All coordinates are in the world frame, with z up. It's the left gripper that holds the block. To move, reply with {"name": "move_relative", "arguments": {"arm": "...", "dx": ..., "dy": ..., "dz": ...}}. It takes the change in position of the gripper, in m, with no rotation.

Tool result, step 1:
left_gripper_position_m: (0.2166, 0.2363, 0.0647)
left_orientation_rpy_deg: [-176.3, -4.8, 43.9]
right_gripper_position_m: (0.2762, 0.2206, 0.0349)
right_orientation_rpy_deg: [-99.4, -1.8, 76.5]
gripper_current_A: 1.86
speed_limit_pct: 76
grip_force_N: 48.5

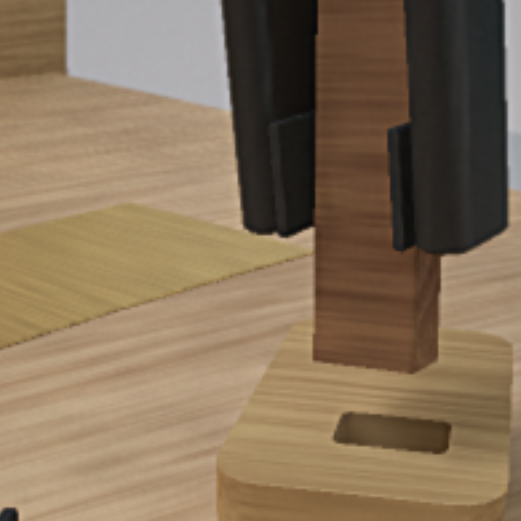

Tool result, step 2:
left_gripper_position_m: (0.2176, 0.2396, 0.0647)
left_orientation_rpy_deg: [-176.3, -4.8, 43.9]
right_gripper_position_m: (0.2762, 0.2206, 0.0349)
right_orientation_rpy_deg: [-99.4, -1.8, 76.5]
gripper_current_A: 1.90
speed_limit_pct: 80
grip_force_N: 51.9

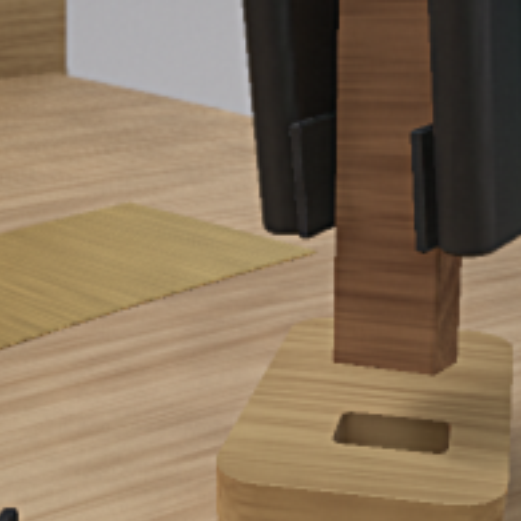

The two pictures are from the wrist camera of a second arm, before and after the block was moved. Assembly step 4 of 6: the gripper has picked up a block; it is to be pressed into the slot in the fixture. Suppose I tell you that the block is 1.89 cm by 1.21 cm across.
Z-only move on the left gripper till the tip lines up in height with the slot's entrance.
{"name": "move_relative", "arguments": {"arm": "left", "dx": 0.0000, "dy": 0.0000, "dz": -0.0162}}
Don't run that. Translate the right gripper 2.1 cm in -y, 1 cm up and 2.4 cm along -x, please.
{"name": "move_relative", "arguments": {"arm": "right", "dx": -0.0240, "dy": -0.0210, "dz": 0.0100}}
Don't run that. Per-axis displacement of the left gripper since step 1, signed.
(0.0010, 0.0033, 0.0000)
